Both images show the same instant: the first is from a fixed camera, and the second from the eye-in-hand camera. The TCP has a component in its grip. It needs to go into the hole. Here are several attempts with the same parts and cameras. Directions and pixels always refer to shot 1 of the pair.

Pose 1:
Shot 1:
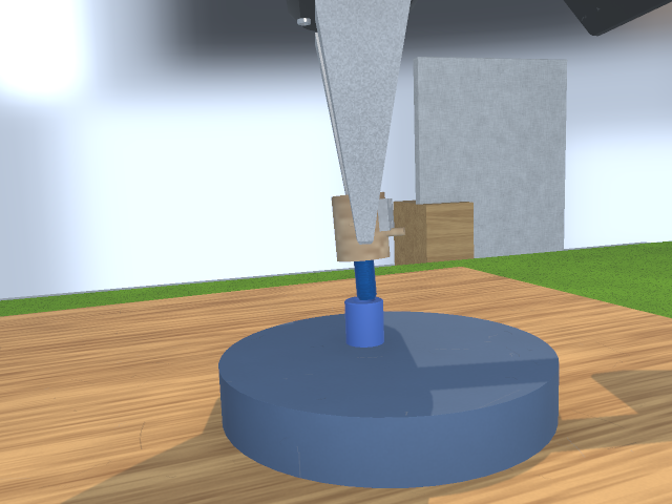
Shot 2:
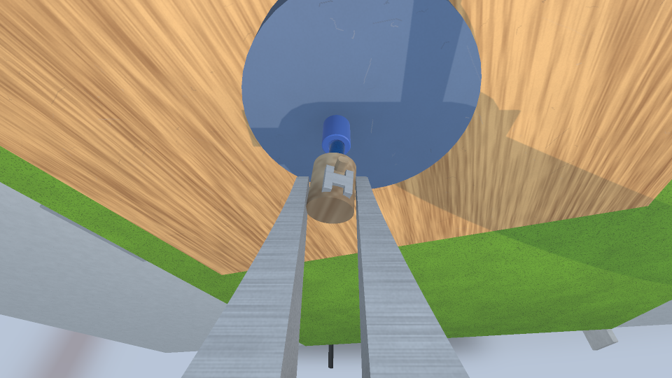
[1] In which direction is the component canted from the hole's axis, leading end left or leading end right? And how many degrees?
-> 3 degrees right
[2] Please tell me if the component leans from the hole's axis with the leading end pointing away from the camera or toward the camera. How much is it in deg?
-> 4 degrees toward
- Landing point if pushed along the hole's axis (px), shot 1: (367, 300)
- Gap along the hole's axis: 0 mm

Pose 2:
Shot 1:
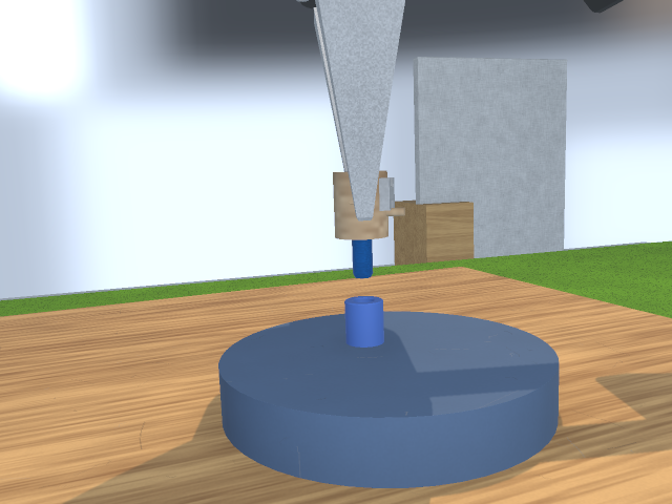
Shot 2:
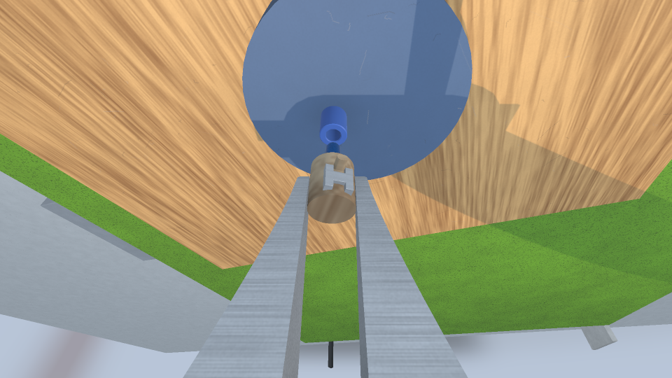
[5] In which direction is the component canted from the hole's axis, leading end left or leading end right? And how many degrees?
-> 0 degrees
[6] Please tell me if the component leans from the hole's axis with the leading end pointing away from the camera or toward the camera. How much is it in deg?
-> 0 degrees
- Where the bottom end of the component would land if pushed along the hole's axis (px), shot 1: (363, 299)
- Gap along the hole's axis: 8 mm

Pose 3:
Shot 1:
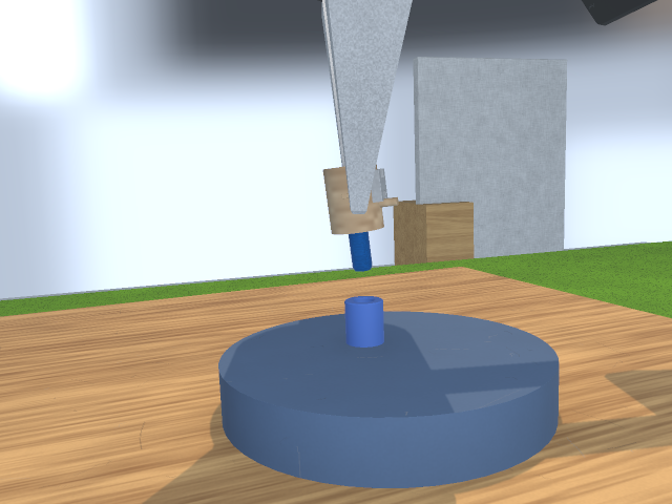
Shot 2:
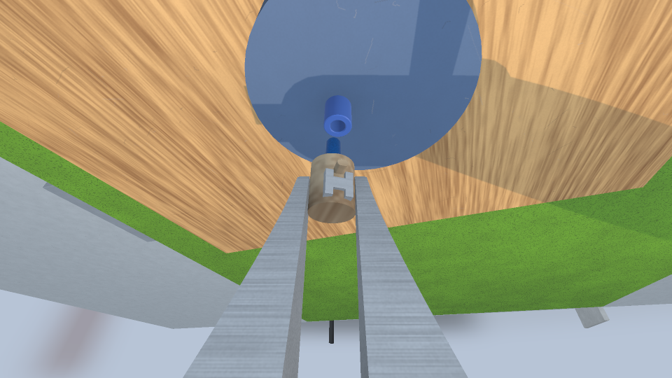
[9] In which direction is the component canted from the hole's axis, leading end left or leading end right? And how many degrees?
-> 6 degrees right
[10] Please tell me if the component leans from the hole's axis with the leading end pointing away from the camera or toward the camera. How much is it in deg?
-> 0 degrees
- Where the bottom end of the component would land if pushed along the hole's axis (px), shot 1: (363, 298)
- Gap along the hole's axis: 10 mm
